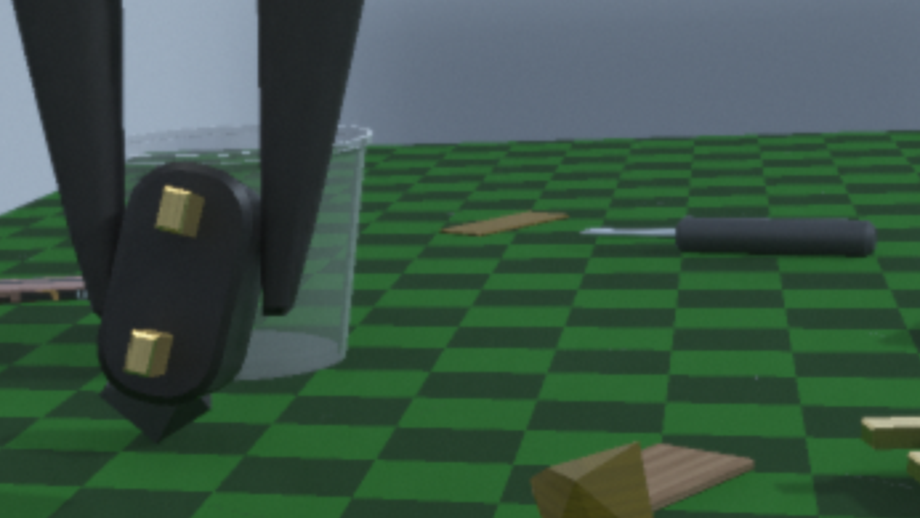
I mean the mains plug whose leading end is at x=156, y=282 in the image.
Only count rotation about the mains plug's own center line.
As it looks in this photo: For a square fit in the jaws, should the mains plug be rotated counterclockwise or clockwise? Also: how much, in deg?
13.8 degrees counterclockwise

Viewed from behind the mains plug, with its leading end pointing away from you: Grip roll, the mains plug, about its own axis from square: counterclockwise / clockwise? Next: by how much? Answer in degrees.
13.8 degrees counterclockwise

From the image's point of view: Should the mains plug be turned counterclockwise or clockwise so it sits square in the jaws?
counterclockwise

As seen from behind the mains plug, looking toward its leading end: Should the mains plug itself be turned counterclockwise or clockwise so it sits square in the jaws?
clockwise
